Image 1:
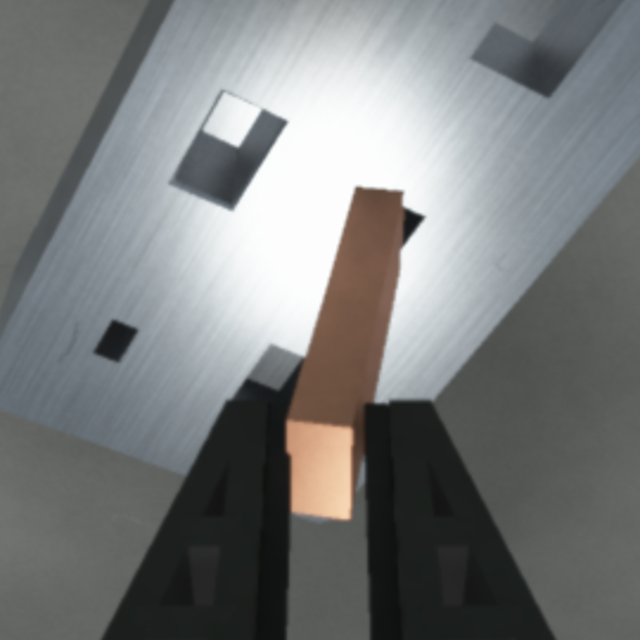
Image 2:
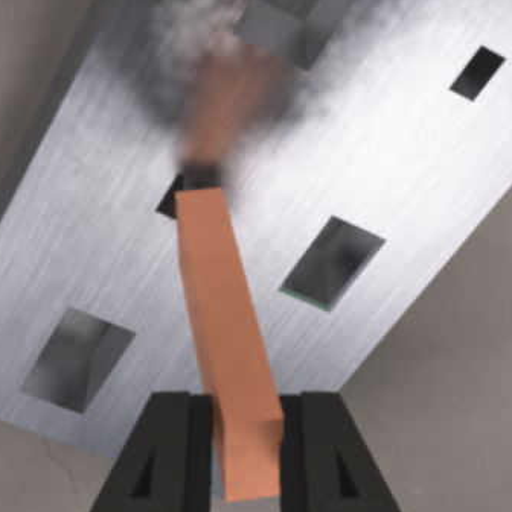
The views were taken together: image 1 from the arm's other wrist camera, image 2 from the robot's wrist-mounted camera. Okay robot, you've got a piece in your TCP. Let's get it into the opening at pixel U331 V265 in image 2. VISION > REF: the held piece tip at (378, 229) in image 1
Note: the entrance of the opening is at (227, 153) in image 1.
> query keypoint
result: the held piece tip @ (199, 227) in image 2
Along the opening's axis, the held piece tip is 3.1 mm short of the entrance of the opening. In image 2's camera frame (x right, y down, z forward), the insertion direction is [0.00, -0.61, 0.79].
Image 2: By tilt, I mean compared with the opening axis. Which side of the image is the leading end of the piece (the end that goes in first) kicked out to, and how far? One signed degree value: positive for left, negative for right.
9.8°

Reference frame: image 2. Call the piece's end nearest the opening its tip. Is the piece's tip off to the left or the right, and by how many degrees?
The left, 9.8°
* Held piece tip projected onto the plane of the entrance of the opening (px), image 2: (200, 213)

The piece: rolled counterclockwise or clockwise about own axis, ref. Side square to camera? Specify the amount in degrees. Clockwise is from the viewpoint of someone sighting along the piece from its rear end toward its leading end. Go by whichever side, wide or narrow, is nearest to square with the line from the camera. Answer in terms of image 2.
8.8° clockwise
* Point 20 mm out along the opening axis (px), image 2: (341, 368)
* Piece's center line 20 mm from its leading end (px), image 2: (224, 333)

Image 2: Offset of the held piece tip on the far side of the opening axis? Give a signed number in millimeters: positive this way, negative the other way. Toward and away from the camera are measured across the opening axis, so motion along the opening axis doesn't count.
-9.2

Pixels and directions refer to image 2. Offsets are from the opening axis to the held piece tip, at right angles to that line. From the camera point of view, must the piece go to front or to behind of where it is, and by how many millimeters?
To behind, 9.2 mm

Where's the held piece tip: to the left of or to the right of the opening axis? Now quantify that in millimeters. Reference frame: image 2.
17.1 mm left

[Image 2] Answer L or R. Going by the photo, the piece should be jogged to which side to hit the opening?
R

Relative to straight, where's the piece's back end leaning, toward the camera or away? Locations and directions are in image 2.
It's leaning away from the camera.

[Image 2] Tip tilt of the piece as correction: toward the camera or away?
As correction, the tip should be tilted 2.0° away from the camera.
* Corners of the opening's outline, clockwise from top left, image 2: (333, 219), (381, 241), (328, 309), (281, 288)

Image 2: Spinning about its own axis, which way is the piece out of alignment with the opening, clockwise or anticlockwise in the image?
It's out anticlockwise.

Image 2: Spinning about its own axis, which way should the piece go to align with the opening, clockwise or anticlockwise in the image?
It should go clockwise.
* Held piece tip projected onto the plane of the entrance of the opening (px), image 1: (377, 214)
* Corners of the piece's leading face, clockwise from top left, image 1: (354, 184), (405, 189), (401, 272), (352, 267)
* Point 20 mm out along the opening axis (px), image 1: (214, 261)
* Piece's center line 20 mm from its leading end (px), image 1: (351, 338)
